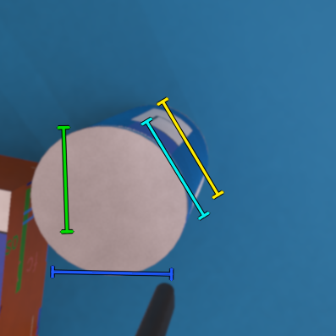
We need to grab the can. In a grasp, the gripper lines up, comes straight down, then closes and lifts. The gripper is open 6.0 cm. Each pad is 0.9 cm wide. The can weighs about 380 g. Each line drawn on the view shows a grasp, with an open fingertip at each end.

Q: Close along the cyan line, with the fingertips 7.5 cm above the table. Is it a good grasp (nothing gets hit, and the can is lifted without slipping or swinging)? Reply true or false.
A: false
